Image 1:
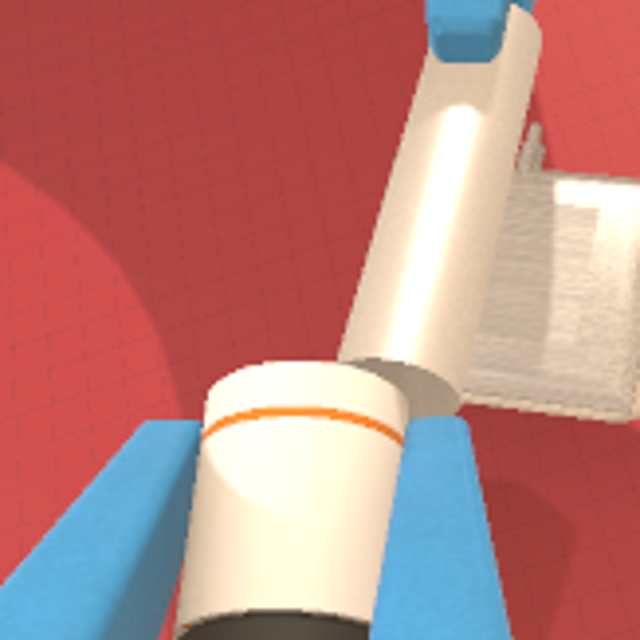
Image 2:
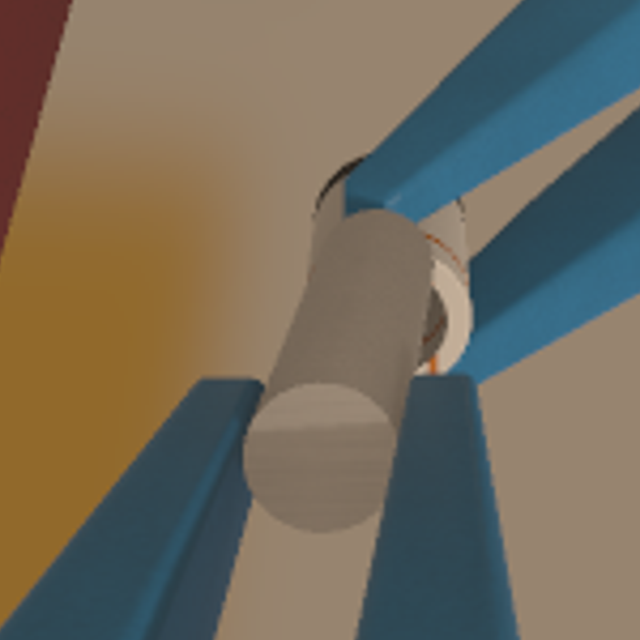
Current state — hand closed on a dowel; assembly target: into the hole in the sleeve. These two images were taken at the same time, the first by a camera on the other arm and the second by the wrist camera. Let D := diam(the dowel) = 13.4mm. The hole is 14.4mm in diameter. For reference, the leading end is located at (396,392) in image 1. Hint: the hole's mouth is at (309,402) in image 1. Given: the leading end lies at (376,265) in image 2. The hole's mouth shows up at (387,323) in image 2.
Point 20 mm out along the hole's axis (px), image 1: (325,229)
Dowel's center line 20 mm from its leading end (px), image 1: (438,230)
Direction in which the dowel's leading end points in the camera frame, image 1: [-0.16, 0.73, -0.66]
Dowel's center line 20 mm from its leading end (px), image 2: (358,328)
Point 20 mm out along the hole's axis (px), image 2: (385,422)
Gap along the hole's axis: 1.4 mm
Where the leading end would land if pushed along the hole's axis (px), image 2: (377,259)
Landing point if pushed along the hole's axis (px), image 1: (395,404)
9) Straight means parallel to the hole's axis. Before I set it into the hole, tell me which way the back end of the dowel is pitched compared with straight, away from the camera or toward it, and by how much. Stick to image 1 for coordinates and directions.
Away from the camera by 3°
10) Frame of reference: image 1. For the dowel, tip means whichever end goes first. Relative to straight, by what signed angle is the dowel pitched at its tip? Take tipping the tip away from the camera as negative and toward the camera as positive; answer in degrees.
+3°
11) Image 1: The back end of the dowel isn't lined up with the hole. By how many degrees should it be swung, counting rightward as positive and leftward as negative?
-11°
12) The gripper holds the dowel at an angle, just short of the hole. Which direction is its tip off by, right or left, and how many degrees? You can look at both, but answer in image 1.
Left, 11 degrees
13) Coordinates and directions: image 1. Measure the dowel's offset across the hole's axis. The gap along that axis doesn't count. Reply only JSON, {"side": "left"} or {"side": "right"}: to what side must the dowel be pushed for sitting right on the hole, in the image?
{"side": "left"}
